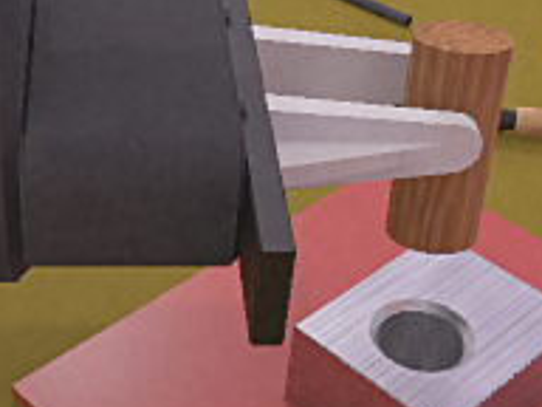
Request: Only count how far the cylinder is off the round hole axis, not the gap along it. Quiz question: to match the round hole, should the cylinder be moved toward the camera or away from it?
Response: Toward it

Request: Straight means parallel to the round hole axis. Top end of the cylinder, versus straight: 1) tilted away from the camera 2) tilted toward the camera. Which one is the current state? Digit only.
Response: 1

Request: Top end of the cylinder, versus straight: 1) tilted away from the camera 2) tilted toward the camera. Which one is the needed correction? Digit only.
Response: 2

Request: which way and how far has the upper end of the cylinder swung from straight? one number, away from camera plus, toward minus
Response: +10.1°

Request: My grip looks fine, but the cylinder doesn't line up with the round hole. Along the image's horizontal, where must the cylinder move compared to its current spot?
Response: To the right of it.

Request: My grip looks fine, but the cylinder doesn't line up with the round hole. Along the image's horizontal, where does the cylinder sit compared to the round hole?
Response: To the left of it.

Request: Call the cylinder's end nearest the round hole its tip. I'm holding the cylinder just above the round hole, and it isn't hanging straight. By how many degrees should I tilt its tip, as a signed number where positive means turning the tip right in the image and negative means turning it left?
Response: -3.2°

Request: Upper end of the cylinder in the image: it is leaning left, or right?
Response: left

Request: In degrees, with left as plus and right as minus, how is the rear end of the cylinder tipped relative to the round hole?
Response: +3.2°
